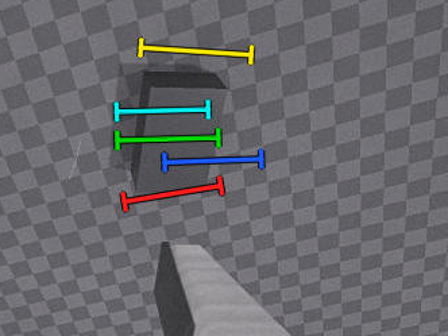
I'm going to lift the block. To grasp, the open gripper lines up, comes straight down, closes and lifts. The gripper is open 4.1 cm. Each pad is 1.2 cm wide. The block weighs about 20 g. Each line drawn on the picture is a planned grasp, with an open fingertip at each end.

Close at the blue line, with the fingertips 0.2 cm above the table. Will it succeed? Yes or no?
No
